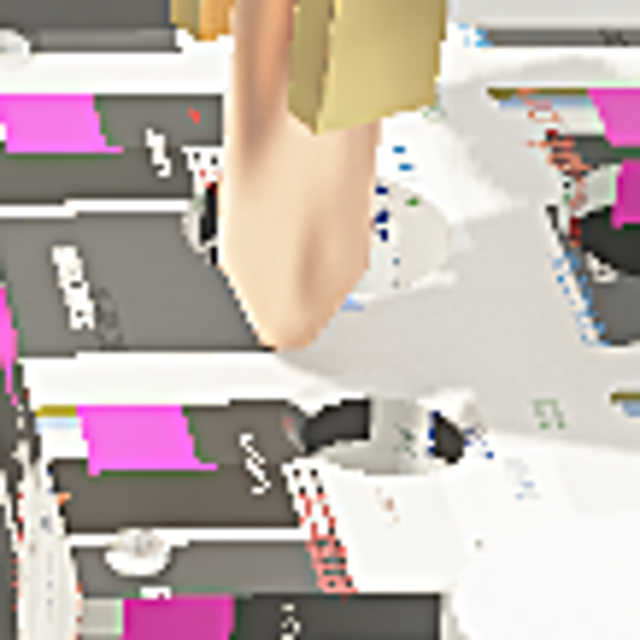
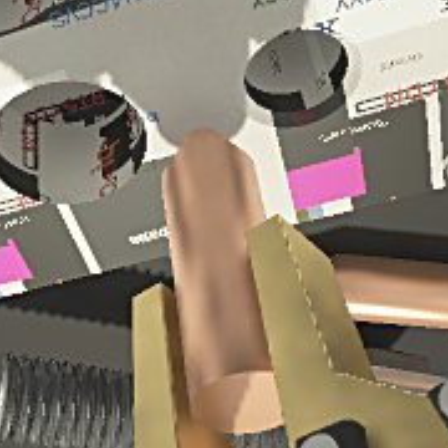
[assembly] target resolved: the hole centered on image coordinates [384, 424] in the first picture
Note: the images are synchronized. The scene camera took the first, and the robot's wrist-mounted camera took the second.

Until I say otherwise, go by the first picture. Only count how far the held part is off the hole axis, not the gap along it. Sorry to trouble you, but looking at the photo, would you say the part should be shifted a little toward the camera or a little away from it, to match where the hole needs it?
toward

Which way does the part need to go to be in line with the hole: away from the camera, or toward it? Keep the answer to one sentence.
It needs to go toward the camera.

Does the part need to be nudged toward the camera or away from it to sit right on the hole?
Toward it

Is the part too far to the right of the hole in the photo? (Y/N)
N

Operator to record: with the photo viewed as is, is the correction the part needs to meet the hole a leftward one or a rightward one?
Rightward

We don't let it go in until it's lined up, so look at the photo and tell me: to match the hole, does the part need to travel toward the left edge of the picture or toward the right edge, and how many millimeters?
Toward the right edge, 9.3 mm
